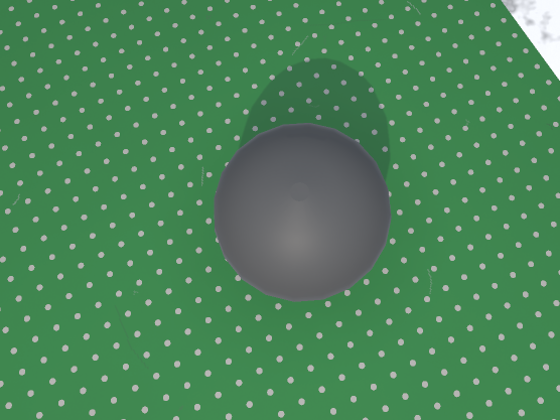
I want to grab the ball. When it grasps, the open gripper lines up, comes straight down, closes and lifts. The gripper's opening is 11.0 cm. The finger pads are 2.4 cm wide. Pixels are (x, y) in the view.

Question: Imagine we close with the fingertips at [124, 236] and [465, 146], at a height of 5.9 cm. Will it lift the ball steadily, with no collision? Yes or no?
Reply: No
